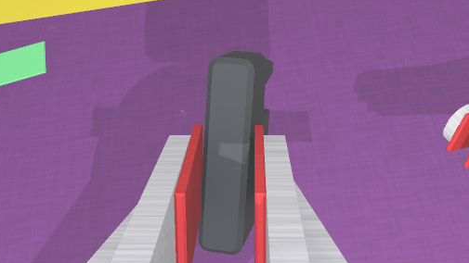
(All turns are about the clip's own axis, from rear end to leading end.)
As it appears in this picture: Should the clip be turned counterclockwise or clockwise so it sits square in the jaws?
Counterclockwise
